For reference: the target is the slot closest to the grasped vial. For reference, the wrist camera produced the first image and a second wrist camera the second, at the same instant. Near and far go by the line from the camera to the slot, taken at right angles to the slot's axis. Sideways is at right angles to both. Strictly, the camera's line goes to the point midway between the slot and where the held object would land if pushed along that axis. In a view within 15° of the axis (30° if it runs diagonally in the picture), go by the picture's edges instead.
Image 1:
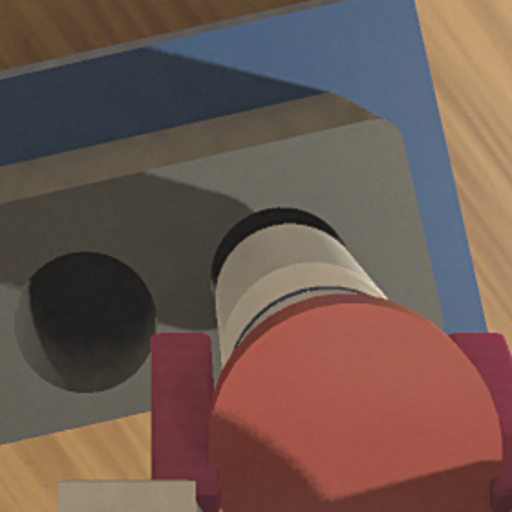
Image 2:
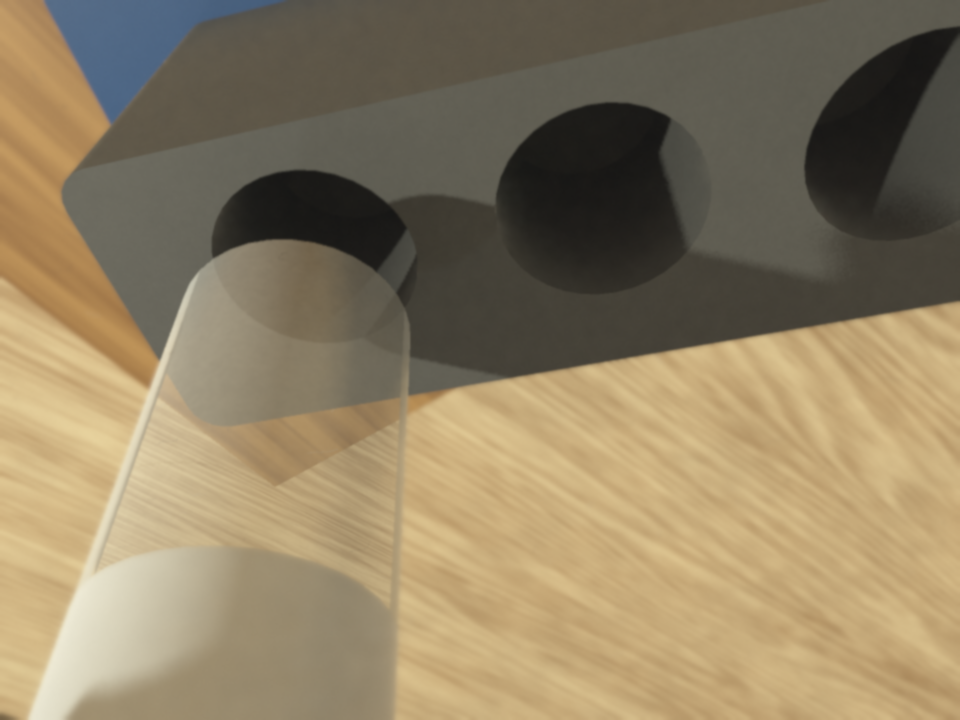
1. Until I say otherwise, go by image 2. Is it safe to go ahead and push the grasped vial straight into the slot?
Not yet. Swing the grasped vial's rear end 3 degrees left and 2 degrees towards the camera, pivoting on its leading end. Then guide it straight in.
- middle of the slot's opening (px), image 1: [281, 278]
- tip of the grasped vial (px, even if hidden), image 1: [290, 298]
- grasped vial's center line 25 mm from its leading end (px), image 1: [303, 330]
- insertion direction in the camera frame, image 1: [0.00, -0.02, 1.00]
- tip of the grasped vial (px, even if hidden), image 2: [298, 327]
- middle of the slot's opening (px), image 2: [315, 263]
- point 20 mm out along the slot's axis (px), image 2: [289, 356]
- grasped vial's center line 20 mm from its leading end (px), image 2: [274, 452]
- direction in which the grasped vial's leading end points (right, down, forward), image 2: [-0.04, -0.68, 0.73]
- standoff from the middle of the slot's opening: 15 mm
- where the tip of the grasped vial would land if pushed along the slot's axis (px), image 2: [317, 262]
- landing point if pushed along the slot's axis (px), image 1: [280, 278]

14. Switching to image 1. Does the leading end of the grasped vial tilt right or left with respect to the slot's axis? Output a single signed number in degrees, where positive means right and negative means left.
0
